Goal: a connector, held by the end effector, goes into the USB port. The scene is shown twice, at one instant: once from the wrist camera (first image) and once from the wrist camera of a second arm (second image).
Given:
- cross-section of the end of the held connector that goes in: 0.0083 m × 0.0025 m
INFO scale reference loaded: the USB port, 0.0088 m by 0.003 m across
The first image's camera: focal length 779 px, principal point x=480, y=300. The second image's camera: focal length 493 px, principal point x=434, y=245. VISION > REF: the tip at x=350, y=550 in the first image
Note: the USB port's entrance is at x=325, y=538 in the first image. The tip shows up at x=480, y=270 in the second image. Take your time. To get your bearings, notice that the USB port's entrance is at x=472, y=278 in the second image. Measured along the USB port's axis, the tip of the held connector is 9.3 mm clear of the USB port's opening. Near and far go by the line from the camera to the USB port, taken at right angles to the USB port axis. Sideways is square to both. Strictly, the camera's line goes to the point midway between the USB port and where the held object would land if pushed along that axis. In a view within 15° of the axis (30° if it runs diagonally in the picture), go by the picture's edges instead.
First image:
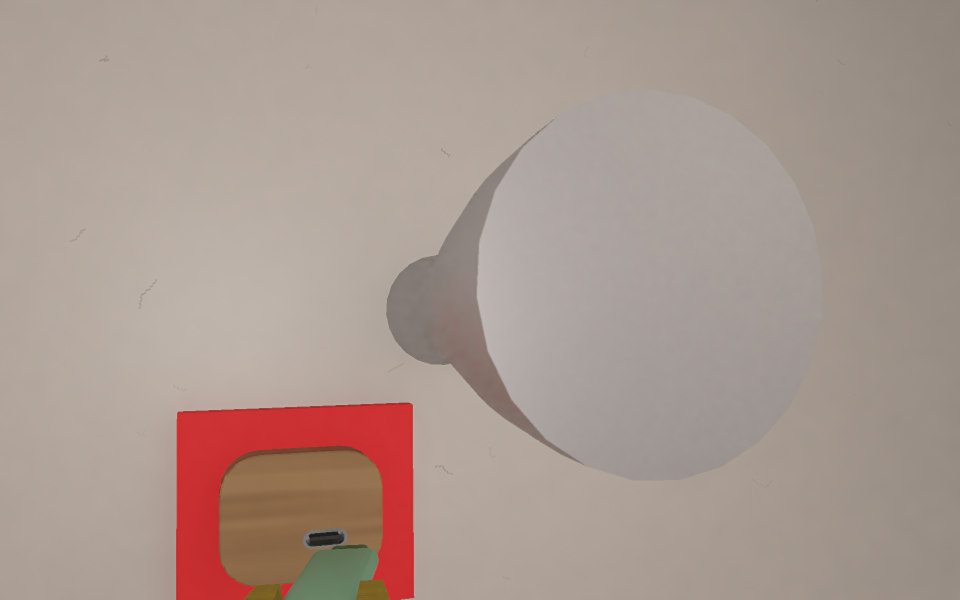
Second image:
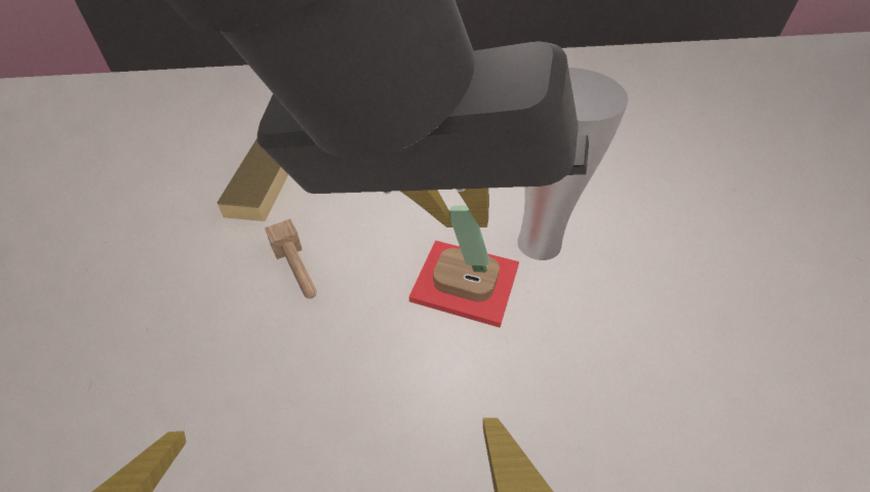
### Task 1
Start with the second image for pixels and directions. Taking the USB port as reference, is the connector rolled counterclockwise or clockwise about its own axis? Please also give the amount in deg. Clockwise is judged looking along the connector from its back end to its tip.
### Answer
Counterclockwise, 2°
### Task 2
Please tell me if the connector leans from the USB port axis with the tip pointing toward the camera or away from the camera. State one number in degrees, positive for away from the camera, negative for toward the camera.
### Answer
-3
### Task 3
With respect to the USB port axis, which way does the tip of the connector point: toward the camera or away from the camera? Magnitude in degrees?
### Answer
Toward, 3°
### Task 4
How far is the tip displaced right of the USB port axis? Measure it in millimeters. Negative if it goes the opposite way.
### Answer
4.1
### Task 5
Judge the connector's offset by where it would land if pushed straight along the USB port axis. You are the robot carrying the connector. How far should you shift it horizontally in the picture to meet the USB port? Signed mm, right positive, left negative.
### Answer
-4.1 mm
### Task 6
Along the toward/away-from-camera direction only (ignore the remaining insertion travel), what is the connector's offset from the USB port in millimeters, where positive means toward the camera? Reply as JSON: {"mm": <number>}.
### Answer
{"mm": 1.4}
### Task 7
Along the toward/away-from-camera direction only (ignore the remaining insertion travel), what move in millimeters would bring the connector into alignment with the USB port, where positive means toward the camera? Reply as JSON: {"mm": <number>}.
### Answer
{"mm": -1.4}
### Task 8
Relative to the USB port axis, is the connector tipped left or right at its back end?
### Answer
Left
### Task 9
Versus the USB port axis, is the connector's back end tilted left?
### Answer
Yes
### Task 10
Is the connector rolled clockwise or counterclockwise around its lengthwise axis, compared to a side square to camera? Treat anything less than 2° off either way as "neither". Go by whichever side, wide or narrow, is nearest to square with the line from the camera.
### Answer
Clockwise
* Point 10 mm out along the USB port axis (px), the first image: x=330, y=550
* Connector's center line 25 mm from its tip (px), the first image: x=329, y=589
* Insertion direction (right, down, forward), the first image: [-0.31, 0.04, 0.95]
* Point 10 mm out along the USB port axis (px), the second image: x=473, y=267
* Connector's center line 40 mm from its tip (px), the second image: x=463, y=218
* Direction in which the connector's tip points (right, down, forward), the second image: [0.28, 0.71, 0.65]
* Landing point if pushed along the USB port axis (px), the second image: x=479, y=281
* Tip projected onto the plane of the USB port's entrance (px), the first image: x=344, y=539
